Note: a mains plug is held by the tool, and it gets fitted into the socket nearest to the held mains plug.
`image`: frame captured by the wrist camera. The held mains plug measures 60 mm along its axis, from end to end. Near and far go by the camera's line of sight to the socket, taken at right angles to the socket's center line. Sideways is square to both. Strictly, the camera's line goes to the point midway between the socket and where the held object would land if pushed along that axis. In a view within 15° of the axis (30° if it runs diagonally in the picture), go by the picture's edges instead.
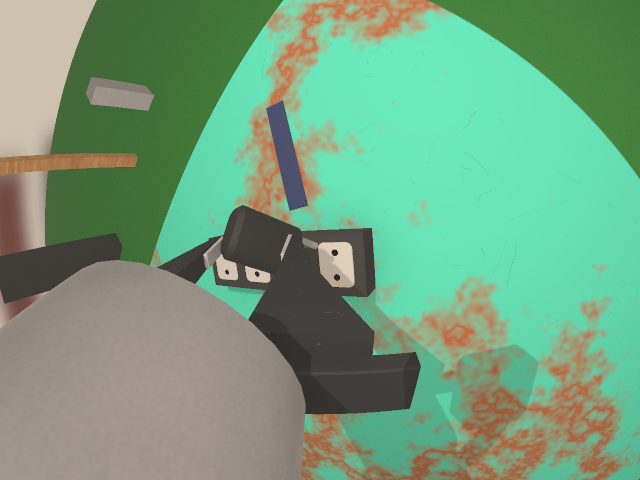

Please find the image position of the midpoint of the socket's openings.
(335, 265)
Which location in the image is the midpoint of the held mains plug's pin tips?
(313, 260)
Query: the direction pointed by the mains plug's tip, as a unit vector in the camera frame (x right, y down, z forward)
[0.76, 0.31, 0.57]
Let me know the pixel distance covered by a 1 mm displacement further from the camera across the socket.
1.2
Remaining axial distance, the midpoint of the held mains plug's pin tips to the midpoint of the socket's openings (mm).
28.8 mm
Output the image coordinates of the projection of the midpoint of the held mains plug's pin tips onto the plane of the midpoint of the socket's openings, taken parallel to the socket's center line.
(331, 251)
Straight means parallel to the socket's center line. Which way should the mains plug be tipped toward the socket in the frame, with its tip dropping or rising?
rising
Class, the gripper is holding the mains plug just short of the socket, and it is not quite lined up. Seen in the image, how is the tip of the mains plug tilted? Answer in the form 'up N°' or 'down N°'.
down 36°
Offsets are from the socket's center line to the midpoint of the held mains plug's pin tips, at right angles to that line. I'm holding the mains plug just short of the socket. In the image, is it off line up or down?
up
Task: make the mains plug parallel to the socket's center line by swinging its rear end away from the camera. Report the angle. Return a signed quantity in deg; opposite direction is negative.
-12
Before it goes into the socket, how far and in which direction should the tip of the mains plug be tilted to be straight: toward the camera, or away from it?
12° away from the camera
